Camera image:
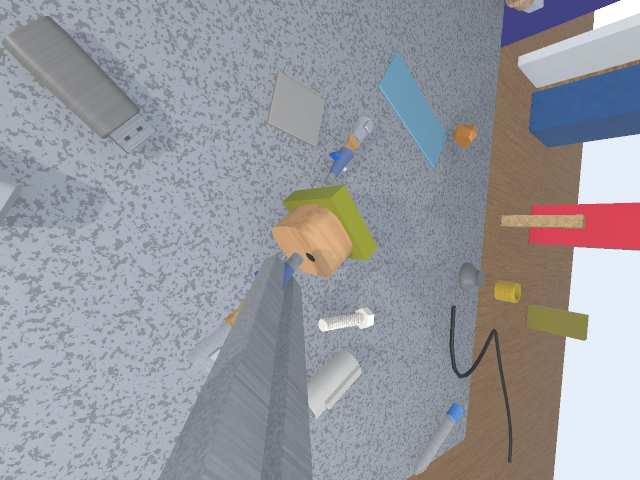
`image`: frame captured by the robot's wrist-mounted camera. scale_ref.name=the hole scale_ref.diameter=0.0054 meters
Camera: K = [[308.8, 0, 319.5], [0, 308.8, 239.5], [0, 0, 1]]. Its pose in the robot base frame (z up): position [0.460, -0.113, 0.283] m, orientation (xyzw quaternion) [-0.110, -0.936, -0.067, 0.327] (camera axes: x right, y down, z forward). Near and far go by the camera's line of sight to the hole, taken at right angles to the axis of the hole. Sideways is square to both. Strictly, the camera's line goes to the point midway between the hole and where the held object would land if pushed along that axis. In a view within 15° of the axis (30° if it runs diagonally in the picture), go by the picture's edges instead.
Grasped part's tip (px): (298,256)
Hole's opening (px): (310,257)
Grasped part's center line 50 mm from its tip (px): (205,360)
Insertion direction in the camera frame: [0.61, -0.65, 0.45]
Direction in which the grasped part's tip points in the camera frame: [0.60, -0.67, 0.44]
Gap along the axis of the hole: 14.9 mm
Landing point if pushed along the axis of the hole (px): (321,233)
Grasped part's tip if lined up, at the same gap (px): (291,278)
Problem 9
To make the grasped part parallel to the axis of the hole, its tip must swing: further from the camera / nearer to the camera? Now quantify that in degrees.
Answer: Further, 1°
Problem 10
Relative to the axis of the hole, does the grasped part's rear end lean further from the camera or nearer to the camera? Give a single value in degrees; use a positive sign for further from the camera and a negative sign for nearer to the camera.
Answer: +1
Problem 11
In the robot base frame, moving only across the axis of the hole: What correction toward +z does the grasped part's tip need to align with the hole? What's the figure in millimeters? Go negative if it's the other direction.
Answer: -21.3
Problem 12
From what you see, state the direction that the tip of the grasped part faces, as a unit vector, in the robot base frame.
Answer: [-0.88, -0.47, 0.00]
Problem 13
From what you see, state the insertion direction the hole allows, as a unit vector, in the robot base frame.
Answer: [-0.90, -0.44, 0.00]
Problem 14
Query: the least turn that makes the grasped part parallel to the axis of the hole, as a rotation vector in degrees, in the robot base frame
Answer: [0, 0, -2]
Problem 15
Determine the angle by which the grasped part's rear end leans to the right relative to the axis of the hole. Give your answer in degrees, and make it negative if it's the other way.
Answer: +2
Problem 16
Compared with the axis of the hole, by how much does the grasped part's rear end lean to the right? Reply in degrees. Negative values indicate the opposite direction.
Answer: +2
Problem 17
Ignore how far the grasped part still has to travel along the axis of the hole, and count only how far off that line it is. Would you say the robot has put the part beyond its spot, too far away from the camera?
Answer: No
